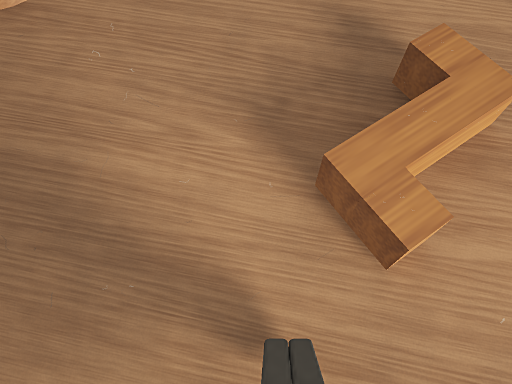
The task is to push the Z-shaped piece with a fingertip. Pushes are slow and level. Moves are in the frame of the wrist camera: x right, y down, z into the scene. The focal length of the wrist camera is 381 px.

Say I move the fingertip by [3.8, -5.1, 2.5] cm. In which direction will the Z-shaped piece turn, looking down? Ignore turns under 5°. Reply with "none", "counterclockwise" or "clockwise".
none
